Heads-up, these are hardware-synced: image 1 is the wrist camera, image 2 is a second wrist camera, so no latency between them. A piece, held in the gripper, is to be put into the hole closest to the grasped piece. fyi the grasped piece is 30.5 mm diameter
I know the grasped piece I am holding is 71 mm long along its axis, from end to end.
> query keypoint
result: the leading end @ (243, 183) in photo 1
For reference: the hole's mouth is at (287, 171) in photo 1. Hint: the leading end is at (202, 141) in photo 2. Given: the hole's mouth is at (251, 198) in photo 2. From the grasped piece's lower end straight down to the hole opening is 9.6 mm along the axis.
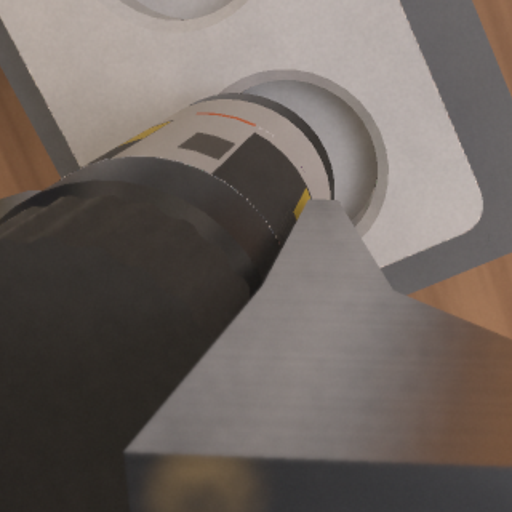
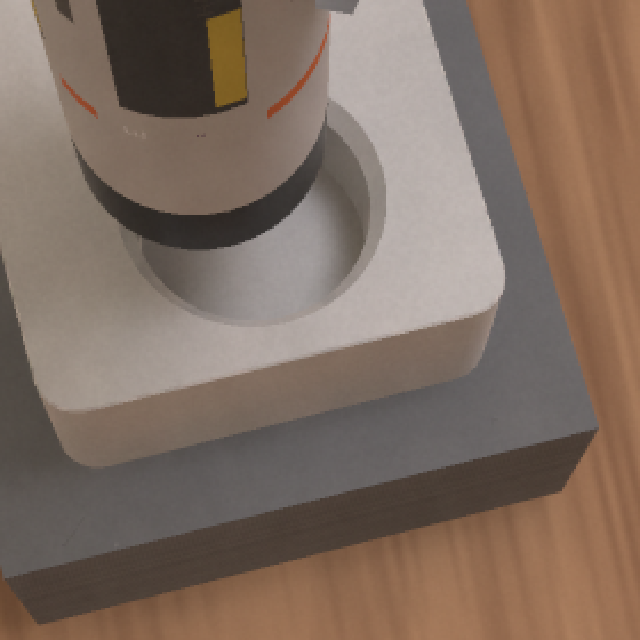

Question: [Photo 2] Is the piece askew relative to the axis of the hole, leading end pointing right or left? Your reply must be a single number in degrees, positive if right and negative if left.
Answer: 1

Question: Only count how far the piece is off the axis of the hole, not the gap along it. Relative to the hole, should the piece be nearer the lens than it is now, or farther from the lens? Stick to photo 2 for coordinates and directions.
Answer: Nearer

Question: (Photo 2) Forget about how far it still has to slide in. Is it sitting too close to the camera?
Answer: No

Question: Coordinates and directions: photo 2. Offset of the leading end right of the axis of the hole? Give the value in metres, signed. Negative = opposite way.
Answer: -0.0057

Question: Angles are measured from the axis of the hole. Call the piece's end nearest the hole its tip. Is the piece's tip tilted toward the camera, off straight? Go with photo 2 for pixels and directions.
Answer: No.

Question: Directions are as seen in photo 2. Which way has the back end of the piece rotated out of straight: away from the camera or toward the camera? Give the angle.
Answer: Toward the camera, 2°
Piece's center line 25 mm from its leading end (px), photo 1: (204, 230)
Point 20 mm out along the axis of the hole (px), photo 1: (268, 198)
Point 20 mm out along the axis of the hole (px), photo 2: (246, 83)
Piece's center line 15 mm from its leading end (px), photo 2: (190, 48)
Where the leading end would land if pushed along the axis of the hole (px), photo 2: (207, 192)
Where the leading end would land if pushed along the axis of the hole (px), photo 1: (254, 171)

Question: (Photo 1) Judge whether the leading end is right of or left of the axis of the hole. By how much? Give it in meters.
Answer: 0.0058 m left

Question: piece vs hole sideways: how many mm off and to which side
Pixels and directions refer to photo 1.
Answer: 5.8 mm, left
